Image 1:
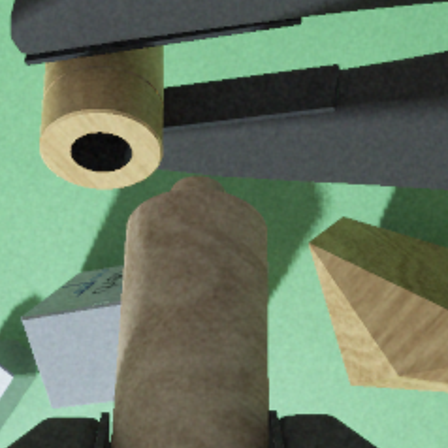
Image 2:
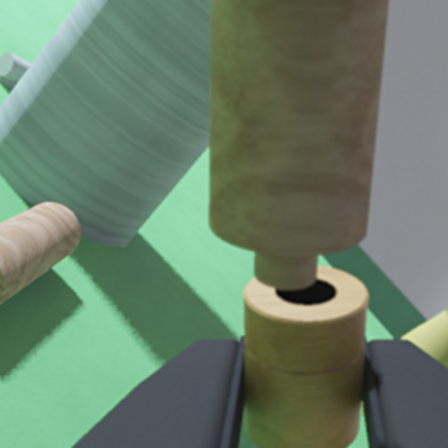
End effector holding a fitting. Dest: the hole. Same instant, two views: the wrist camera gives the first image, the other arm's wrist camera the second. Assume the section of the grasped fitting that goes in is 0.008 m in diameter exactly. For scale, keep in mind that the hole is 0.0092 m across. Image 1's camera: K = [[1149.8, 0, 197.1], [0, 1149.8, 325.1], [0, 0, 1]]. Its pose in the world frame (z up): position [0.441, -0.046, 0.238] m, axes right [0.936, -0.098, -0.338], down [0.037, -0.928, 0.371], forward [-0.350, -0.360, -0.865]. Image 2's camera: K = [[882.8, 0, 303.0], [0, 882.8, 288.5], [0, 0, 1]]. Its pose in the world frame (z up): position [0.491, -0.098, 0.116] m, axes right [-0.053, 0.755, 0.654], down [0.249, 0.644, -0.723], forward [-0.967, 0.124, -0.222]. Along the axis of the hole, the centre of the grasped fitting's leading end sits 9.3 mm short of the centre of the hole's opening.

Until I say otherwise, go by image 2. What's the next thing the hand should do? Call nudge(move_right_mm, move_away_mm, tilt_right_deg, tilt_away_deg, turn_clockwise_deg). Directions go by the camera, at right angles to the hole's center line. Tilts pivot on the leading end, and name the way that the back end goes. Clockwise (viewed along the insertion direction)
nudge(2.8, 13.9, -2, -2, 0)
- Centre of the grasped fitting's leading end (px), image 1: (198,193)
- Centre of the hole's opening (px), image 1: (101,152)
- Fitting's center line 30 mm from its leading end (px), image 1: (192,378)
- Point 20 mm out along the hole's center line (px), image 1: (97,265)
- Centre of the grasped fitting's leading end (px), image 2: (285,276)
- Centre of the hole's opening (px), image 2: (306,291)
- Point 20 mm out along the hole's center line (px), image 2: (309,158)
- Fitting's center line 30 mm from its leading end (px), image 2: (298,31)
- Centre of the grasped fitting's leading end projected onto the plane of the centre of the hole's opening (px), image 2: (284,340)
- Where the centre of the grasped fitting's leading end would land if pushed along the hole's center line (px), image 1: (197,142)
